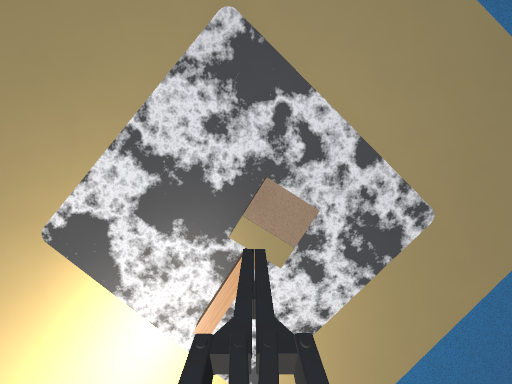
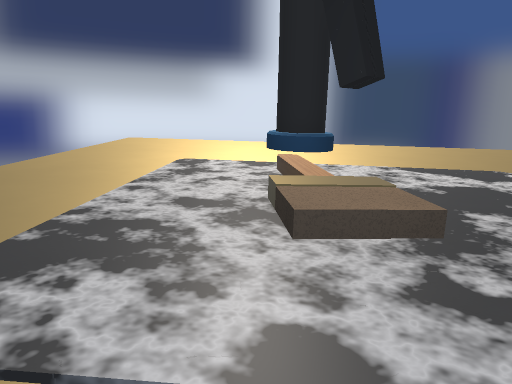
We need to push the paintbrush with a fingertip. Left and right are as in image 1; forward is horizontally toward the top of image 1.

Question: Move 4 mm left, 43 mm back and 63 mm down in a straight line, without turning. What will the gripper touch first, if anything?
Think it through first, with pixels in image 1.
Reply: Path of the gripper's tip: [254, 258] to [250, 266]
Height above the table: 63 mm to 0 mm
After 60 mm, a finger hits the paintbrush at [250, 271].
Answer: The paintbrush
